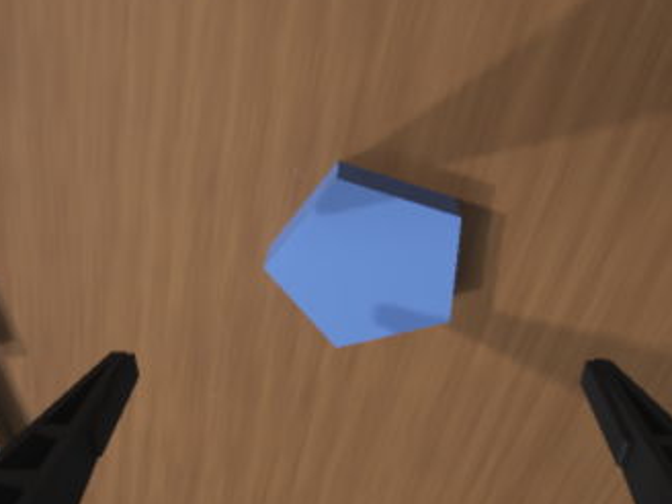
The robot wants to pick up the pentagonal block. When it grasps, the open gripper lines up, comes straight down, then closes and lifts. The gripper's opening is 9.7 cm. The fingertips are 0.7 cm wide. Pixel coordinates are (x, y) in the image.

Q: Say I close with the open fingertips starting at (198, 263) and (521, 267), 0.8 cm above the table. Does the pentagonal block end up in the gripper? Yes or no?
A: Yes
